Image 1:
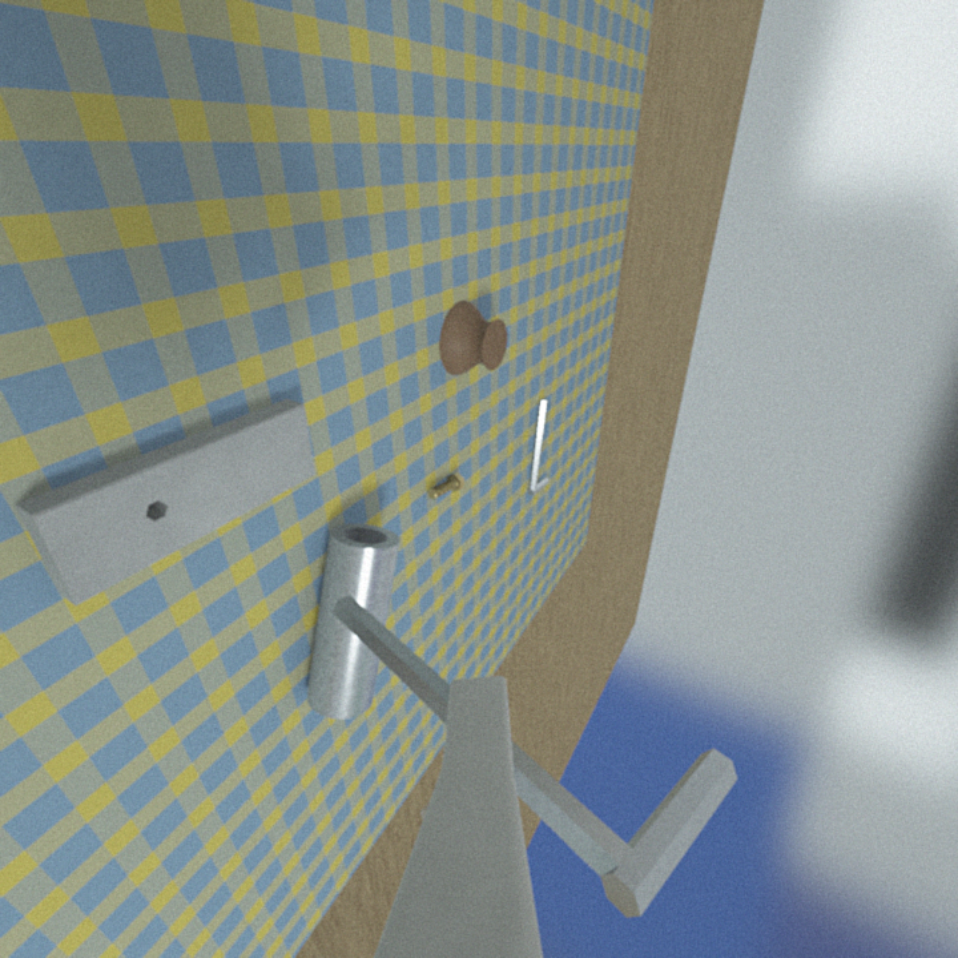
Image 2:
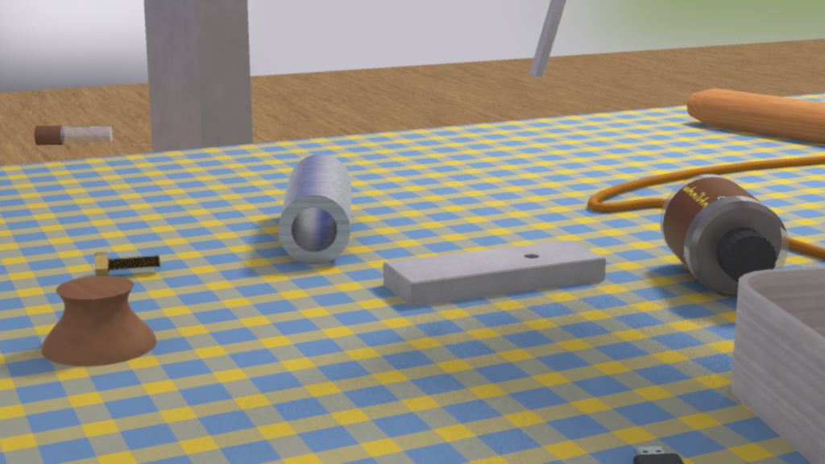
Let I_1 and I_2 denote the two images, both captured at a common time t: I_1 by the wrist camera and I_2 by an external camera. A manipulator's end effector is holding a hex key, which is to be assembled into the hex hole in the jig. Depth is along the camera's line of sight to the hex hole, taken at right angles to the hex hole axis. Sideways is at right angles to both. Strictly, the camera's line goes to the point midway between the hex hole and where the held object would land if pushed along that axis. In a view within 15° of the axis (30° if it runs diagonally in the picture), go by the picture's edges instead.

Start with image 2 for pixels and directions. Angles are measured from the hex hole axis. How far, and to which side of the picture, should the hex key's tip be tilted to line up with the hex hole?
15° to the right

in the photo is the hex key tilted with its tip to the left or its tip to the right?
left

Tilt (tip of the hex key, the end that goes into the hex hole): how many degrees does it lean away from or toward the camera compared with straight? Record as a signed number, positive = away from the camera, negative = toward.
-5°

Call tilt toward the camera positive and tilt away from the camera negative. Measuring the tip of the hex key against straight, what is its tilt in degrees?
+5°
